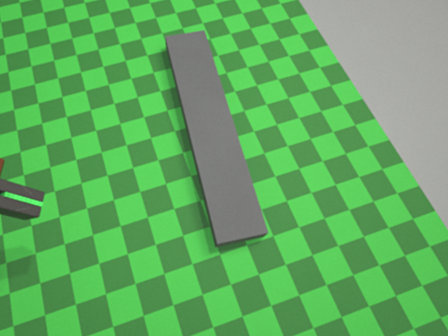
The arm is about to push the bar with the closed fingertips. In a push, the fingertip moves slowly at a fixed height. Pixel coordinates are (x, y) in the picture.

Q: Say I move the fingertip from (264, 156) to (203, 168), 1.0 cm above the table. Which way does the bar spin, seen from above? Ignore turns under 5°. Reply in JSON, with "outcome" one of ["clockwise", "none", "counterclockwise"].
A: {"outcome": "clockwise"}

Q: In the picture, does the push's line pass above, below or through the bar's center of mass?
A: Below it

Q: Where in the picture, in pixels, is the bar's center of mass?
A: (209, 126)

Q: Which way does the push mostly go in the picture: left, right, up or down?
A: left
